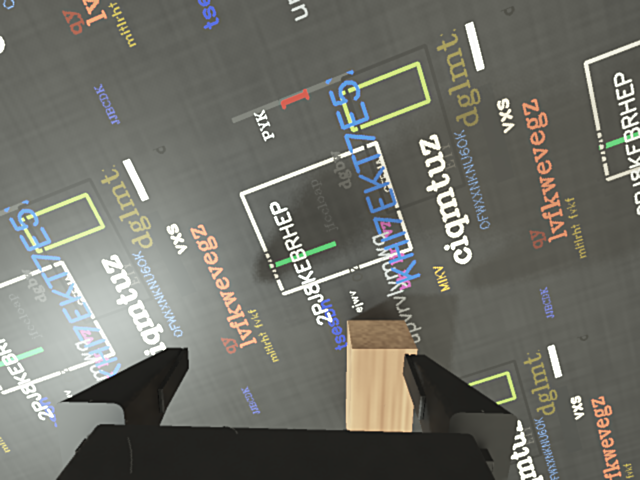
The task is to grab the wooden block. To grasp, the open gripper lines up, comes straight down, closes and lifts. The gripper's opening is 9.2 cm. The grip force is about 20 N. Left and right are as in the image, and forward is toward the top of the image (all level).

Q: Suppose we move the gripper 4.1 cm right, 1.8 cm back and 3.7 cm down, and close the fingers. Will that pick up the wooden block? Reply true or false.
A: true
